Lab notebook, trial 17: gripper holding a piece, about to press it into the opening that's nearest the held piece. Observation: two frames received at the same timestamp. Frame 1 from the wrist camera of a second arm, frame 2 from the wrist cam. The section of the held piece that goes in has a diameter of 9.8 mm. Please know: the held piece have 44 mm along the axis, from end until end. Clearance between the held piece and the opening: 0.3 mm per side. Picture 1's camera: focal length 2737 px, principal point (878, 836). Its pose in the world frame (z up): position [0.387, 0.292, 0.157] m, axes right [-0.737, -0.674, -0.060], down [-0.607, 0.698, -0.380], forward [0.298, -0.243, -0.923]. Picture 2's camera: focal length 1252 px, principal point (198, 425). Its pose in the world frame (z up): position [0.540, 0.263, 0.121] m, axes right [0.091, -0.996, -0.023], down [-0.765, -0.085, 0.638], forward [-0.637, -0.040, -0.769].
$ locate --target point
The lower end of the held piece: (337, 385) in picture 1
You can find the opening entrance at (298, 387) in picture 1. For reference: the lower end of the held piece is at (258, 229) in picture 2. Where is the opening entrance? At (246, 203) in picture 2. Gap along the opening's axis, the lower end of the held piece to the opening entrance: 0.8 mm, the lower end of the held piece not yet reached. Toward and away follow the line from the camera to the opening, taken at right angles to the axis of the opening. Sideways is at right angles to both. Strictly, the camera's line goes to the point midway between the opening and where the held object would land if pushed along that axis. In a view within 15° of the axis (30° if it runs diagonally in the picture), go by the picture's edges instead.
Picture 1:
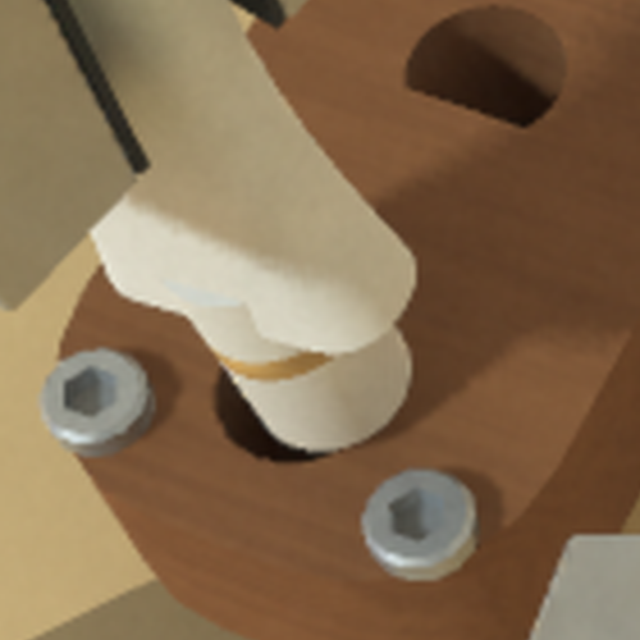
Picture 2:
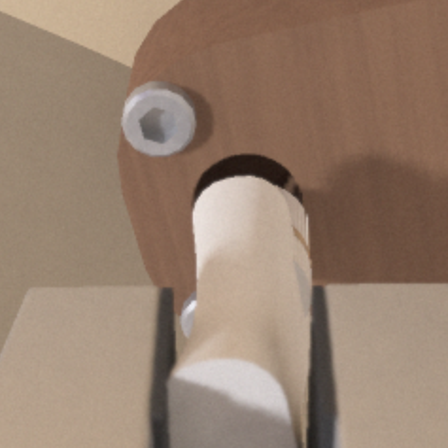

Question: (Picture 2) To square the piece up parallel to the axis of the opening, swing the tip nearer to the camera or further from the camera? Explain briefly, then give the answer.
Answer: If it were straight, the piece would be seen about 31° from end-on
It's seen about 23° from end-on
Its tail end leans 31 - 23 = 8° nearer to the camera, so its tip points further from the camera
Answer: nearer
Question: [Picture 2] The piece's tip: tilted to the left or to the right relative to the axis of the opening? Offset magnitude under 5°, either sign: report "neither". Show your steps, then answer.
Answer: Tip at (258, 229)
30 mm back along its center line: (248, 383)
If it were straight, that would be at (264, 428)
The difference has a component of 14.6 px to the left
At about 12.94 px/mm, that's 14.6 / 12.94 = 1.1 mm
Its tail end leans asin(1.1 / 30) = 2° that way, so its tip points to the right
Answer: neither
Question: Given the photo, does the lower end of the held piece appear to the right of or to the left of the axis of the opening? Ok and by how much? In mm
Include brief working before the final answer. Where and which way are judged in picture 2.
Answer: Tip at (258, 229), opening at (246, 203)
Gap along the axis ≈ 0.8 mm
Pushed straight in, it lands at (258, 225)
Its miss has a component of 11.4 px to the right
Scale that way ≈ 10.36 px/mm
Offset = 11.4 / 10.36 = 1.1 mm
Answer: 1.1 mm right
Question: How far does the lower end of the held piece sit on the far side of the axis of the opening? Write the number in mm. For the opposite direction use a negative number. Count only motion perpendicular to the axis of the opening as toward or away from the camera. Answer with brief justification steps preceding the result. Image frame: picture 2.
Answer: Picture 2: tip at (258, 229), opening at (246, 203)
Picture 1: tip at (337, 385), opening at (298, 387)
Let g be the gap along the axis, d the offset away from picture 2's camera, and s the offset to the right in picture 2
s ≈ 1.1 mm
In picture 2 it looks 2.5 mm out along the axis: 0.49 g + 0.87 d - 0.01 s = 2.5
In picture 1 it looks -0.8 mm out along the axis: 0.57 g - 0.72 d + 0.4 s = -0.8
Solving: g = 0.9 mm, d = 2.4 mm
Answer: 2.4
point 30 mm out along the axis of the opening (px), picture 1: (148, 75)
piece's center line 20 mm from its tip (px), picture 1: (200, 177)
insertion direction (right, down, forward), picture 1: [0.06, 0.38, 0.92]
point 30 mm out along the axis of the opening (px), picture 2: (249, 397)
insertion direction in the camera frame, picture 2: [0.02, -0.64, 0.77]
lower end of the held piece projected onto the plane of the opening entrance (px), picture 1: (340, 392)
